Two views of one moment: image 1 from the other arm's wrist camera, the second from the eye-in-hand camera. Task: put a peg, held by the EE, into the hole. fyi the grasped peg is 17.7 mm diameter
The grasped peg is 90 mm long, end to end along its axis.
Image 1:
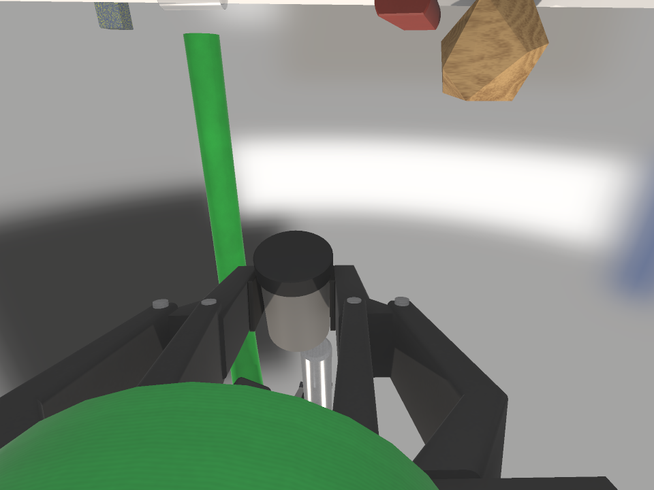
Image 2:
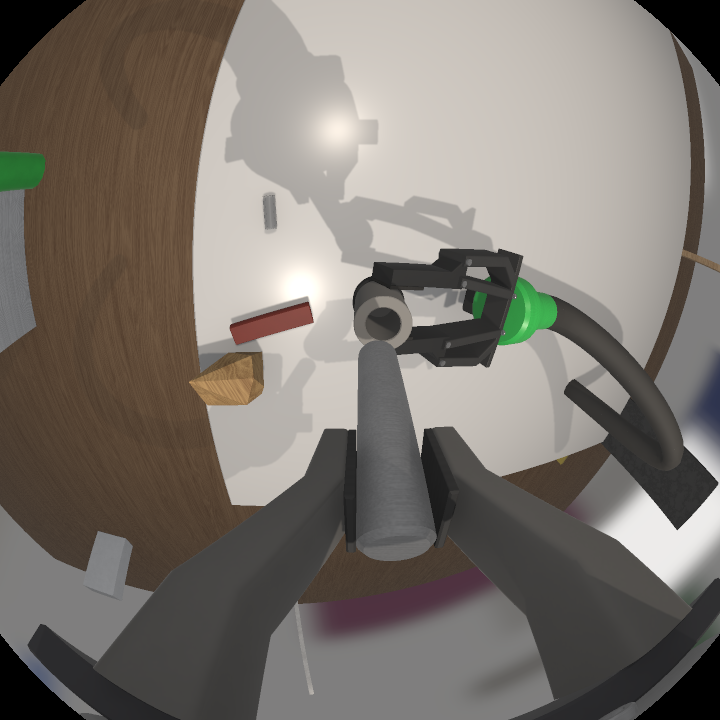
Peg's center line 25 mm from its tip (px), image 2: [380, 386]
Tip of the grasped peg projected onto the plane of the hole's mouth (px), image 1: [314, 321]
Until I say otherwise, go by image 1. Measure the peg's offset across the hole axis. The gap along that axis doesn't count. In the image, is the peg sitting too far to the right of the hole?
Yes
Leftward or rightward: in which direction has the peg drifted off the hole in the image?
Rightward
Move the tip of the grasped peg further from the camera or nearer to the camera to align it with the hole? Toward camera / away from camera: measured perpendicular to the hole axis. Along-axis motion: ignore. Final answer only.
Nearer
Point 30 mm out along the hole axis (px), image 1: [301, 360]
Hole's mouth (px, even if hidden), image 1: [299, 326]
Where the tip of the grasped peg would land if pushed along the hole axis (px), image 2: [375, 337]
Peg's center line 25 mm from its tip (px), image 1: [316, 371]
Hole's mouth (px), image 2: [383, 324]
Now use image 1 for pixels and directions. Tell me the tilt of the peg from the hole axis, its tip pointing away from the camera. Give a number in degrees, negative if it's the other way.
0
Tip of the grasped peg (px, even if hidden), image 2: [377, 356]
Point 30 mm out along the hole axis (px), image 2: [388, 350]
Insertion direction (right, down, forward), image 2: [0.00, -0.47, 0.88]
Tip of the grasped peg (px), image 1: [315, 346]
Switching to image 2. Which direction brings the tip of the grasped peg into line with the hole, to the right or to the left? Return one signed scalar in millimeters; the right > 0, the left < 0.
+5
